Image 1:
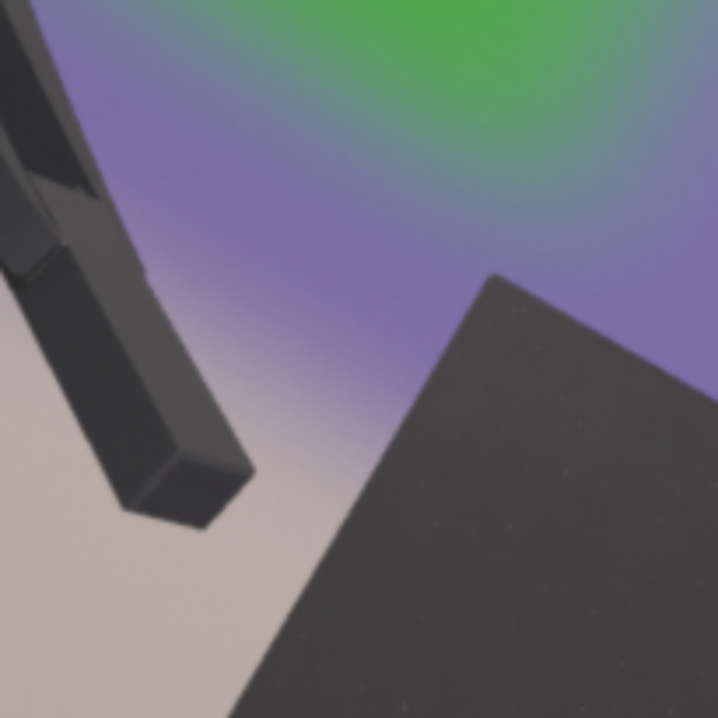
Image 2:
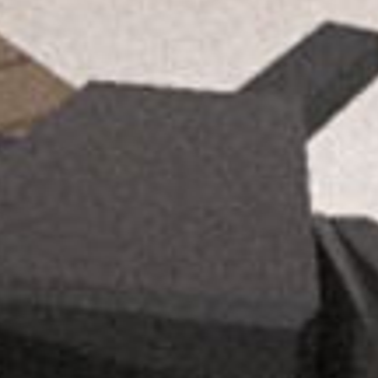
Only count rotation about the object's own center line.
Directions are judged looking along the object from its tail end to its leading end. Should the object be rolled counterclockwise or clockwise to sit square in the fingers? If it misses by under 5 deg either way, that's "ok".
ok
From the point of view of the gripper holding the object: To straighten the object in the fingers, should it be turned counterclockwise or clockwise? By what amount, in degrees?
Counterclockwise, 4 deg
